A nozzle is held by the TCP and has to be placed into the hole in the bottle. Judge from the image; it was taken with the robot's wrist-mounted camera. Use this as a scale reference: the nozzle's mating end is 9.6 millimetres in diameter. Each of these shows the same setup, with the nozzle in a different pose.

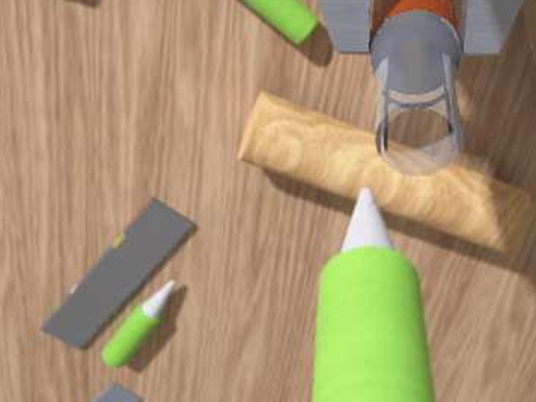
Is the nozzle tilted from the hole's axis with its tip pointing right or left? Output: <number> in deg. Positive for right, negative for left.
-3

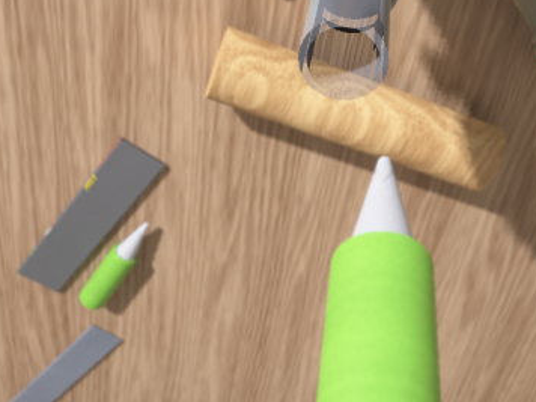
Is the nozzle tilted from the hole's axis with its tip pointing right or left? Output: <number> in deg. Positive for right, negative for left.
0

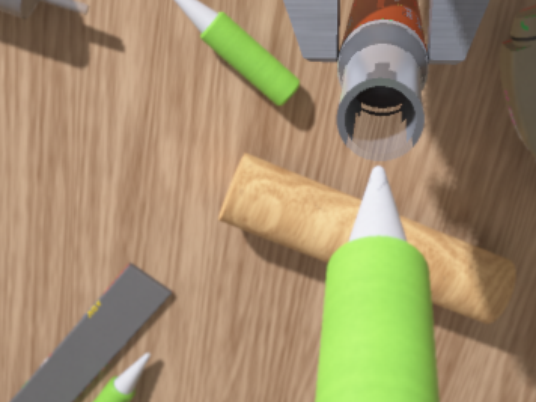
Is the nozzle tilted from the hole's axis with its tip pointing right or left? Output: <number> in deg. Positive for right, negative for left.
-1

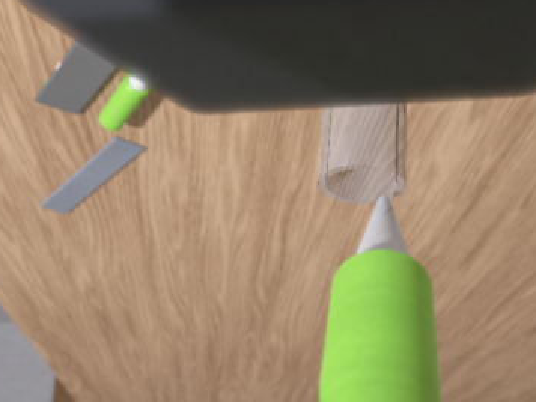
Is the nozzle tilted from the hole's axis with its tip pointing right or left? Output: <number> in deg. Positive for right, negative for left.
+1
